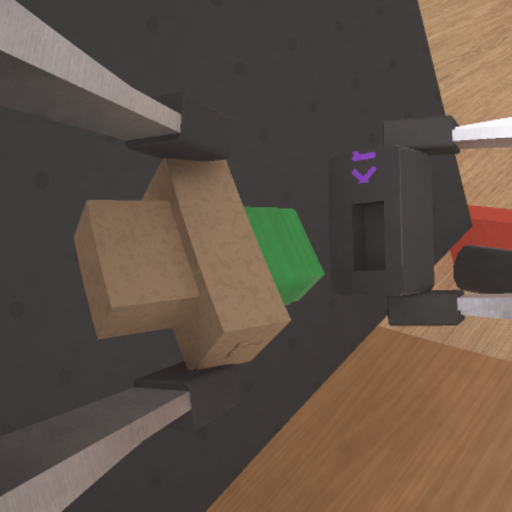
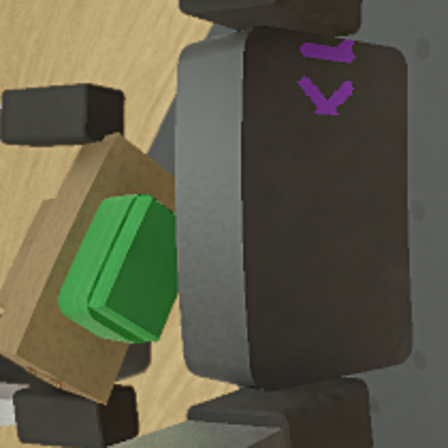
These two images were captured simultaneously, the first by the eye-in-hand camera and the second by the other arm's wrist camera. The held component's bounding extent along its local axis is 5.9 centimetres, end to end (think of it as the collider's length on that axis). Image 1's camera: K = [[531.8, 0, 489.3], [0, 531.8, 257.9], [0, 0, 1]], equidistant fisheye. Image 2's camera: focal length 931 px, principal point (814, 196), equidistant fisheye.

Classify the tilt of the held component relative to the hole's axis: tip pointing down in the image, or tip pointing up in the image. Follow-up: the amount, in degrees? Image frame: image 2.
up, 1 degree

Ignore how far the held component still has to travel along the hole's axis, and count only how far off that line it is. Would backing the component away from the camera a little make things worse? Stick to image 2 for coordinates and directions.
Yes

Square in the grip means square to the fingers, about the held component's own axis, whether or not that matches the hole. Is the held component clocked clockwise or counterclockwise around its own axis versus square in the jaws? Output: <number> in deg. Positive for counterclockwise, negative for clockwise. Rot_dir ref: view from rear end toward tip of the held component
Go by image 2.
32

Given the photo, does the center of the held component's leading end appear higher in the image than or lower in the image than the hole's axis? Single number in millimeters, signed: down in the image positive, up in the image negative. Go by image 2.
5.1

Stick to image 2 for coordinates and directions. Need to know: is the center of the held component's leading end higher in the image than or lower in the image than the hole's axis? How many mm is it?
lower, 5.1 mm

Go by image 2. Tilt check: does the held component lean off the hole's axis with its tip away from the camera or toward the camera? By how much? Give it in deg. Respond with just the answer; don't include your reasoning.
toward, 2 degrees

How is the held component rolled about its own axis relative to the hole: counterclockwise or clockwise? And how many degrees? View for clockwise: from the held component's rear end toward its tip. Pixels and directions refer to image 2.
counterclockwise, 32 degrees
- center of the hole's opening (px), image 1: (368, 236)
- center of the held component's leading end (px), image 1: (297, 254)
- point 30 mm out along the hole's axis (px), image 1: (298, 235)
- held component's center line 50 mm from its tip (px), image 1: (128, 266)
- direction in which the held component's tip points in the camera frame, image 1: [0.49, -0.06, 0.87]
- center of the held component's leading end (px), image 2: (155, 268)
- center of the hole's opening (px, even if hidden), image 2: (248, 241)
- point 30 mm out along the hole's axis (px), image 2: (153, 238)
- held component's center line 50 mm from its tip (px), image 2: (55, 266)
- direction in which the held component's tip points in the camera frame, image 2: [0.93, -0.05, -0.37]
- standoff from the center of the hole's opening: 30.2 mm
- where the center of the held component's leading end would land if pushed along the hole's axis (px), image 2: (251, 275)
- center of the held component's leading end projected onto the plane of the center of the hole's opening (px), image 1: (368, 252)

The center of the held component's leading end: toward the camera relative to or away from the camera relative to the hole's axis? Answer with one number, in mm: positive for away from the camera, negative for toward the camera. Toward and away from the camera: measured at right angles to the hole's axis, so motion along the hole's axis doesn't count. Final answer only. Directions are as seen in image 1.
0.0

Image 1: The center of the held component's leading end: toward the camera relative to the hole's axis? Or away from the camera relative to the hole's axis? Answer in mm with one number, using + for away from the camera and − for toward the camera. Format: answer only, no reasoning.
0.0

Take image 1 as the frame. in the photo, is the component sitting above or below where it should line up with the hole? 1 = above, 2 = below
2

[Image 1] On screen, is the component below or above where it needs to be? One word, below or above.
below
